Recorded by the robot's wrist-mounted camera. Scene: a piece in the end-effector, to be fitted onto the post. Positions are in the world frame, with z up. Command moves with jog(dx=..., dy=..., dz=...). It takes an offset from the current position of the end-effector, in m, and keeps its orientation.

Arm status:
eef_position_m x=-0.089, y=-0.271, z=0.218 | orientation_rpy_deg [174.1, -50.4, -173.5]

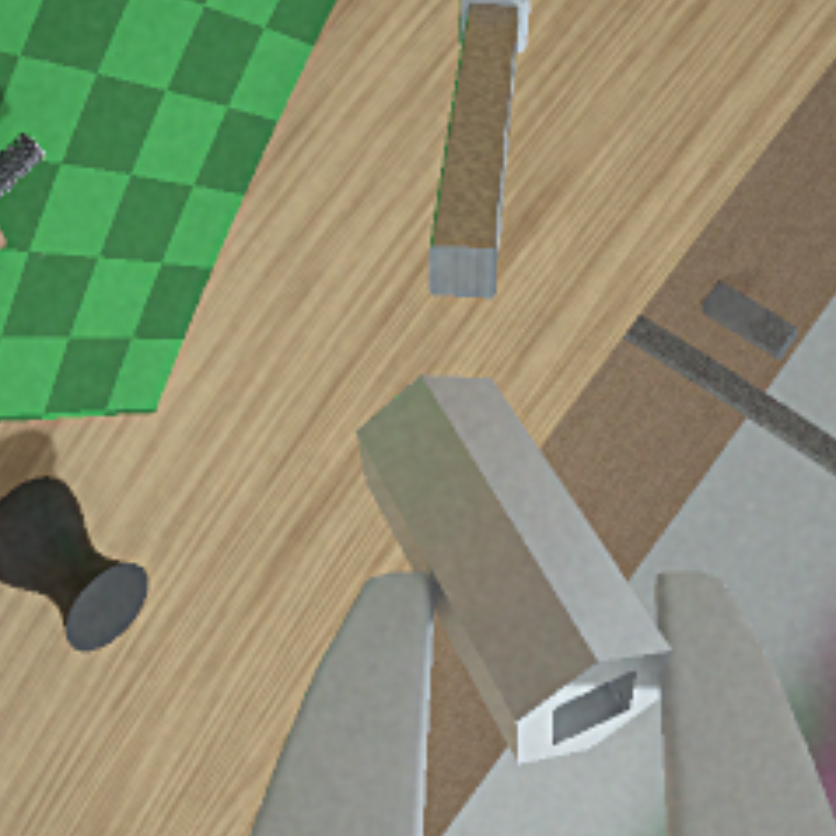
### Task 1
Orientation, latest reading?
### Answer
[174.1, -50.4, -173.5]
